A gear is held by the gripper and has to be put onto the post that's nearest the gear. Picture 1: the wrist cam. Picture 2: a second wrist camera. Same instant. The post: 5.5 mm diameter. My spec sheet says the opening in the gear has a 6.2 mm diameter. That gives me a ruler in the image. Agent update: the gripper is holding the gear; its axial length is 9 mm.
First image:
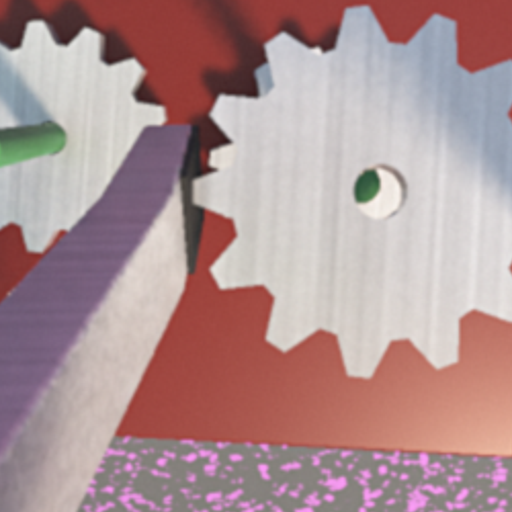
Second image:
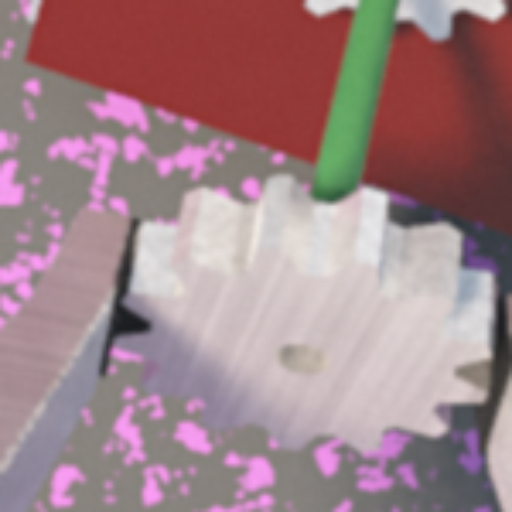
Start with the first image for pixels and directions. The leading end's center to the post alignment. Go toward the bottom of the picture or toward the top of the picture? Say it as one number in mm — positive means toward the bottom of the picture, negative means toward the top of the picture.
0

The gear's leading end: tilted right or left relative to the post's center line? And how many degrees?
5° right

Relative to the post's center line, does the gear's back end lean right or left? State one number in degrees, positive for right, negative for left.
-5

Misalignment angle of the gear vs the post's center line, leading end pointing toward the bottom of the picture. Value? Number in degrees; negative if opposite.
7
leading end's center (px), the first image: (375, 193)
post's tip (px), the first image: (361, 183)
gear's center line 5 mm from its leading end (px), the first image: (378, 192)
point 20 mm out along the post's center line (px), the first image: (383, 196)
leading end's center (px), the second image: (312, 290)
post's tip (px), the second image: (331, 202)
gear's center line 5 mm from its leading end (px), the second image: (306, 327)
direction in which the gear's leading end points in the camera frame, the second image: [0.11, -0.80, 0.59]
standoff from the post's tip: 14 mm
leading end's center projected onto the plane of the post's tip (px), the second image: (333, 201)
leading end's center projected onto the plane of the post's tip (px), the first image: (360, 184)
